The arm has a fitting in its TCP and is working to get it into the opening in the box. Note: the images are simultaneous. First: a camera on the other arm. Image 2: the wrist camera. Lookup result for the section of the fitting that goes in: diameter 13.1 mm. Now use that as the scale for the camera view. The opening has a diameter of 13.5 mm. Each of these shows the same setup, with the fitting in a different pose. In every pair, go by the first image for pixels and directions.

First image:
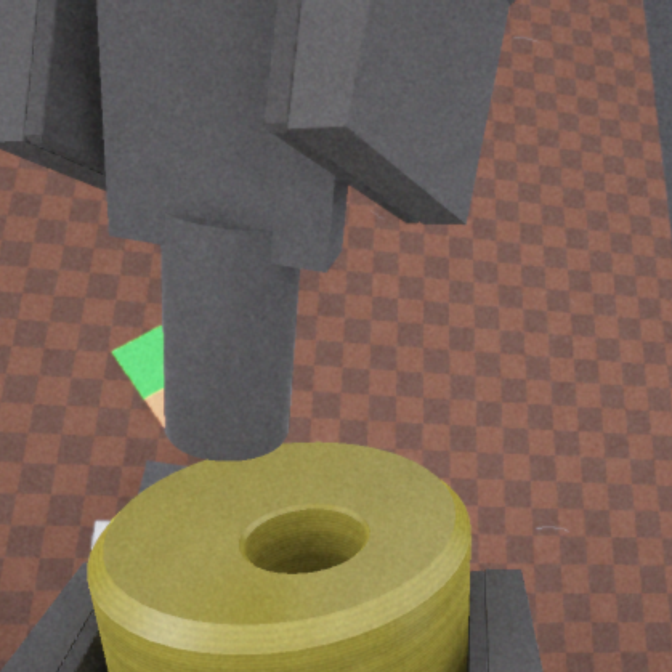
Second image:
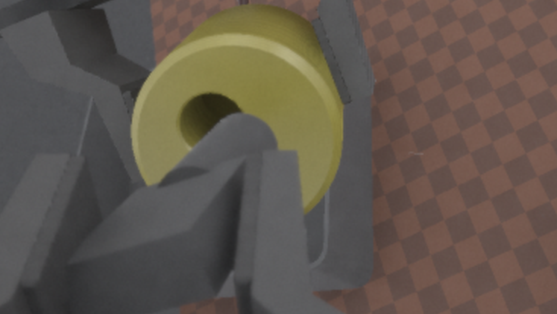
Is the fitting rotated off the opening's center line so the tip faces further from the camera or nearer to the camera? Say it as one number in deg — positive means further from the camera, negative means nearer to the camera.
6
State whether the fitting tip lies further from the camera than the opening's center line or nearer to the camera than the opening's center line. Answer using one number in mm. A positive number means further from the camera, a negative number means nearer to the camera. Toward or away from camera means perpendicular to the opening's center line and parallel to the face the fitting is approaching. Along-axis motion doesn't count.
5
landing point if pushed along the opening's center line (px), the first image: (239, 522)

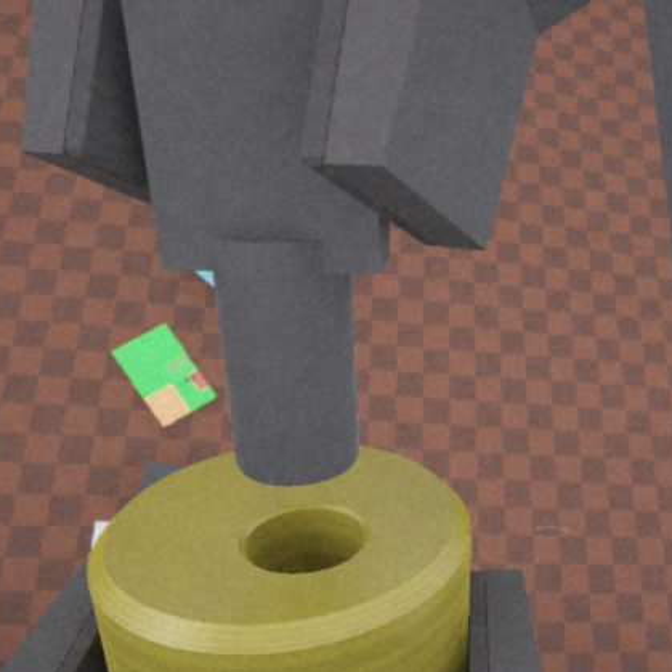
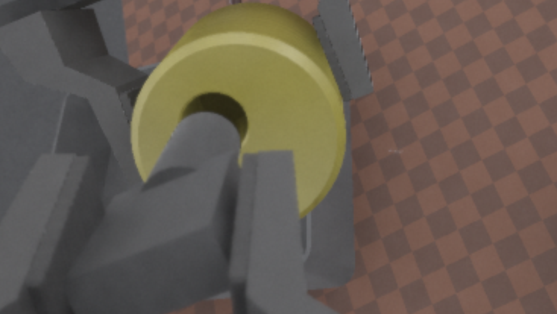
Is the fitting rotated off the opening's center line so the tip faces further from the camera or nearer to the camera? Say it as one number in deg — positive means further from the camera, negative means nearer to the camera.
0
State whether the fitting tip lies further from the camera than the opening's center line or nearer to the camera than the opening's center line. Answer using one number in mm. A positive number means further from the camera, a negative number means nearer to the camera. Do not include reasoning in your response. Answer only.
0
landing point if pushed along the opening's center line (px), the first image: (305, 535)

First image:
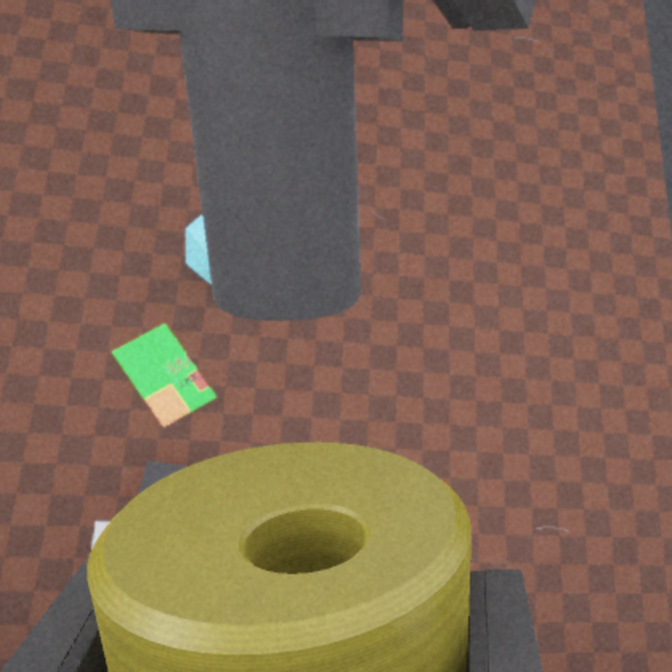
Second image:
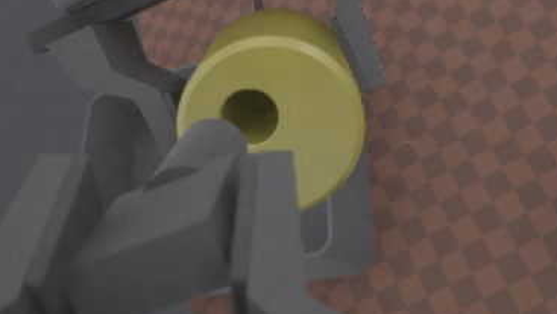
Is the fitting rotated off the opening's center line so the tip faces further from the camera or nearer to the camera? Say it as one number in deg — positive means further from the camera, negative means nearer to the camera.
3
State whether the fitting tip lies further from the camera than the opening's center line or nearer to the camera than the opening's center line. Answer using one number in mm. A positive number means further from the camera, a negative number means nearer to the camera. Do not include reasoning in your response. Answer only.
-6
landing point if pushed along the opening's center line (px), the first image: (310, 563)
